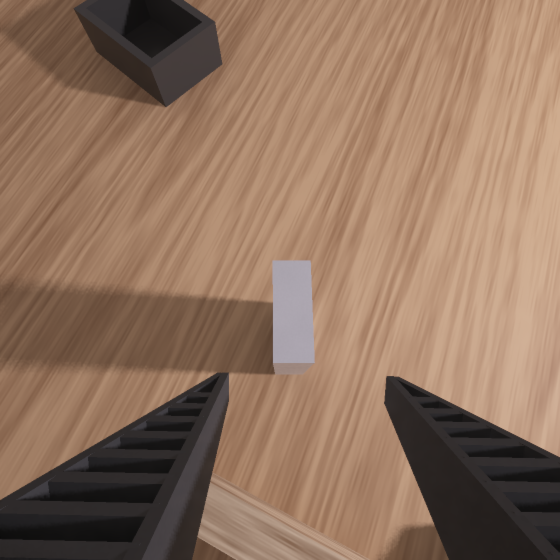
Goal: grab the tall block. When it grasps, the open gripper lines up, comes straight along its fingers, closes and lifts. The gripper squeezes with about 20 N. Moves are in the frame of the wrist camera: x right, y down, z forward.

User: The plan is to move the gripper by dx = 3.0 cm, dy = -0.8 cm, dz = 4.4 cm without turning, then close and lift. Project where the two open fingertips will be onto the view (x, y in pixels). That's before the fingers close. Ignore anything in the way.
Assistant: (301, 342) and (417, 344)

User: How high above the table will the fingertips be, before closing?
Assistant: 6.8 cm

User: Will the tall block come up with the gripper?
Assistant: No.

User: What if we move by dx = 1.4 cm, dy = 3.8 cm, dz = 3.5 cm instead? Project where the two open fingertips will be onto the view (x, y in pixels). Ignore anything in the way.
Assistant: (270, 444) and (393, 447)

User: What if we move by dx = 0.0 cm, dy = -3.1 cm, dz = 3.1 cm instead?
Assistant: (238, 299) and (364, 301)
